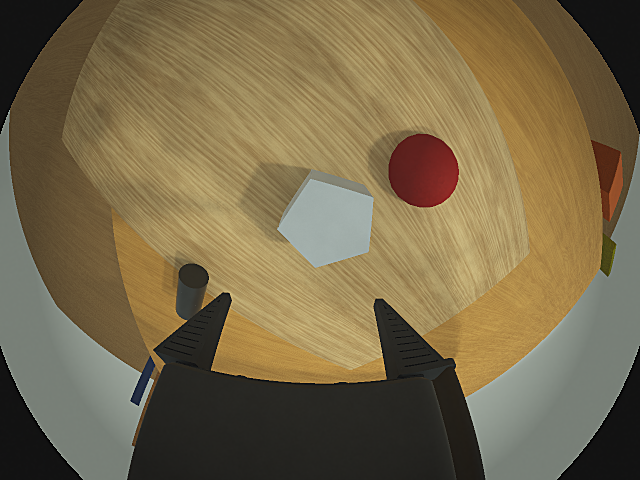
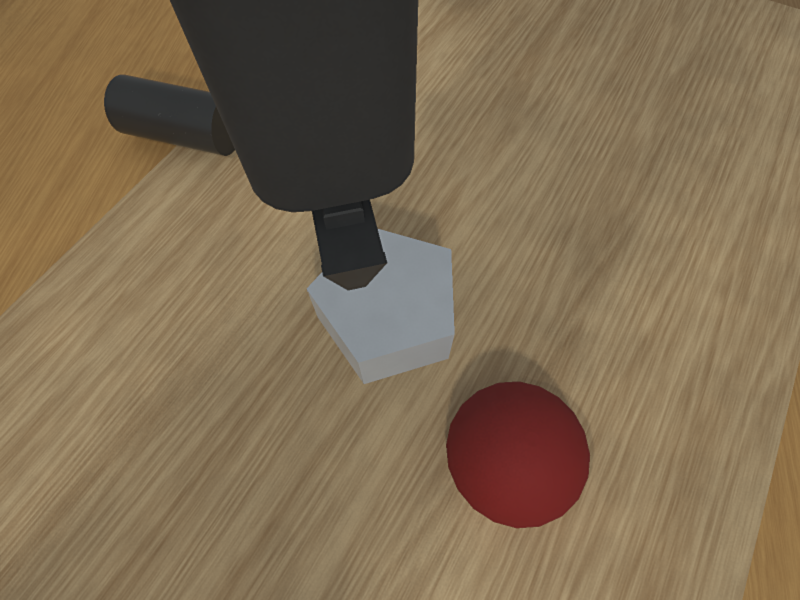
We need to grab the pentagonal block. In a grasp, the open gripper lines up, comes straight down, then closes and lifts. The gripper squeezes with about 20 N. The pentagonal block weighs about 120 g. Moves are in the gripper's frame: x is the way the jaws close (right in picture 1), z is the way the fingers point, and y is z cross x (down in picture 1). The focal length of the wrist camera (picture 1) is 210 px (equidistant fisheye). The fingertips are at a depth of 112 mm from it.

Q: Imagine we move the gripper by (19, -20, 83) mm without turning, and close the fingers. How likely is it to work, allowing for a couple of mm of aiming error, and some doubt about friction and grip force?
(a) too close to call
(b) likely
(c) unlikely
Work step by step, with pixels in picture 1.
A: Open fingertips: (281, 209) and (378, 213)
Their height above the table: 14 mm
Way in: clear.
The fingers overlap it by 21 mm from their tips.
Width at the pads: 69 mm
Once gripped, the pads press on it about 20° from head-on.
Weight: about 120 g
Center of mass: (328, 218), 5 mm horizontally from the middle of where it's gripped
The pads can hold that.
Answer: b

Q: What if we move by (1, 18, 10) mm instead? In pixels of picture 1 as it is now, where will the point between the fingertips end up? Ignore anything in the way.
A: (304, 310)

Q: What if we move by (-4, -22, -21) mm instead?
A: (288, 301)

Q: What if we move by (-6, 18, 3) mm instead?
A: (292, 318)

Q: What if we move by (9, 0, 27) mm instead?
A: (318, 271)

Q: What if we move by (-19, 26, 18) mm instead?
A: (276, 306)

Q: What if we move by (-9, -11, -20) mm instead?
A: (278, 317)

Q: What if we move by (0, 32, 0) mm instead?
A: (302, 333)

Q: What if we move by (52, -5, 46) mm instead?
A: (376, 251)
